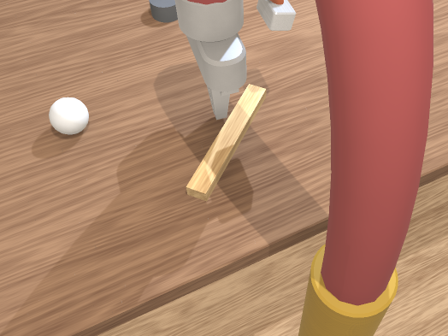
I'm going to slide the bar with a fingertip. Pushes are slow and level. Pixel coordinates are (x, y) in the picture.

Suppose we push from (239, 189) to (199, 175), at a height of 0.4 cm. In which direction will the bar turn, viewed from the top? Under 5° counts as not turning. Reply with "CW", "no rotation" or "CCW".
CW
